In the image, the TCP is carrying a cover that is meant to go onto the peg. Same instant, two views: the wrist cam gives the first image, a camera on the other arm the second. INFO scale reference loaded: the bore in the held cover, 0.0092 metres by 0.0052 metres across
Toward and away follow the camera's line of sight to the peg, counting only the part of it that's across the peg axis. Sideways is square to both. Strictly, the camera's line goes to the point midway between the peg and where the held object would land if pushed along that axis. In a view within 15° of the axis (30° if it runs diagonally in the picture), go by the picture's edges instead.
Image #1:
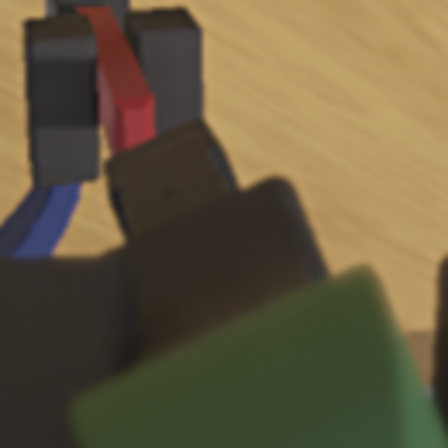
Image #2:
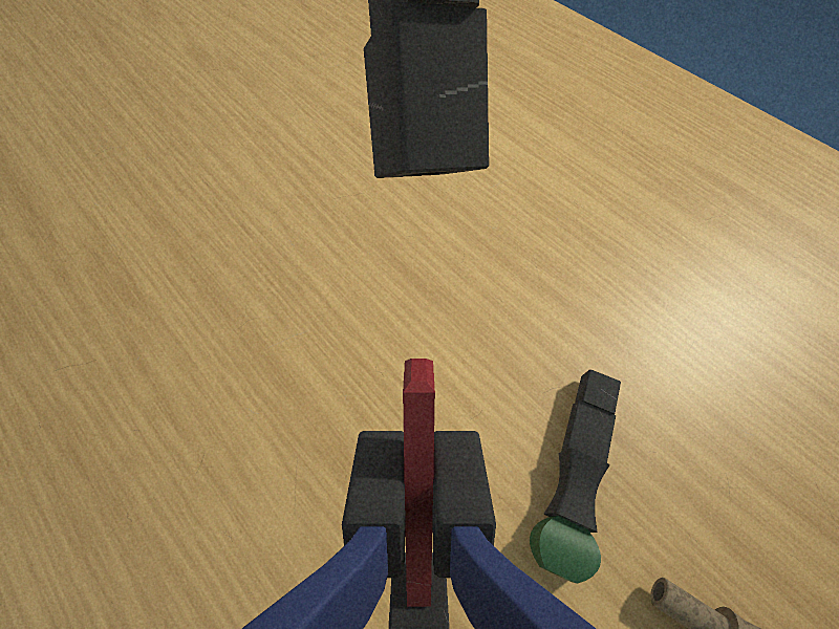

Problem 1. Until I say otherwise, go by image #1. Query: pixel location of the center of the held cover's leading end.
x=181, y=206

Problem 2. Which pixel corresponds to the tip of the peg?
x=135, y=136

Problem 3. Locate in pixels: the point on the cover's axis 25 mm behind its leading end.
x=207, y=275

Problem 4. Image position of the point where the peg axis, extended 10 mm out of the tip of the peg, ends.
x=146, y=163

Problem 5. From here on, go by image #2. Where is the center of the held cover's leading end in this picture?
x=427, y=173

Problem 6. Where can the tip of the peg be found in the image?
x=418, y=369

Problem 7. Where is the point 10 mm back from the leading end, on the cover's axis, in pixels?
x=422, y=89

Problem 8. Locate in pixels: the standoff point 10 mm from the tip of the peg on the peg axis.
x=418, y=310

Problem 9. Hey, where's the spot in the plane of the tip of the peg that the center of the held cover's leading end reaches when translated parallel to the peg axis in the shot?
x=425, y=362

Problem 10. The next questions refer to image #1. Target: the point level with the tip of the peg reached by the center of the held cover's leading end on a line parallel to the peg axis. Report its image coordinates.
x=143, y=120

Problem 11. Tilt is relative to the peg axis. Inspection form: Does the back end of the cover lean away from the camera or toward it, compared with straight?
The back end leans 9° toward the camera.

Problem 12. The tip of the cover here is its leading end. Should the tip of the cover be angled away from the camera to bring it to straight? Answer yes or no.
no

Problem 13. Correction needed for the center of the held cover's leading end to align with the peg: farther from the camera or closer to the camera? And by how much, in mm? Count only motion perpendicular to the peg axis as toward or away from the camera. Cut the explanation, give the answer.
1.4 mm farther

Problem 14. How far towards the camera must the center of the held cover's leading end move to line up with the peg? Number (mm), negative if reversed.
-1.4

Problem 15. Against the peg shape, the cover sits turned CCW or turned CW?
CCW

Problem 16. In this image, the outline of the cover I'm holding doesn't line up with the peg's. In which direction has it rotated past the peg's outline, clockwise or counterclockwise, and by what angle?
Counterclockwise, 19°.

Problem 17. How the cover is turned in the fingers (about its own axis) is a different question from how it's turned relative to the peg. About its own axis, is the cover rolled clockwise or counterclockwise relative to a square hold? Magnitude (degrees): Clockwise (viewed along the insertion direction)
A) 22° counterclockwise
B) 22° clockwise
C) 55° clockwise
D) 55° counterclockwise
A

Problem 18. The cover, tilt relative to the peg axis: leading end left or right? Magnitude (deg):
1° right

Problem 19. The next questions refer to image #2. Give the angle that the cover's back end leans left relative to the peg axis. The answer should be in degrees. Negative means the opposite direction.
4

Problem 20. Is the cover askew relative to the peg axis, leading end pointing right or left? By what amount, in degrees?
4° right

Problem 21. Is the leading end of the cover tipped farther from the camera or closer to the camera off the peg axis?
closer

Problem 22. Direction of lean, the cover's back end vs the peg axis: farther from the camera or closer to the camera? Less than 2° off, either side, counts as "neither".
farther
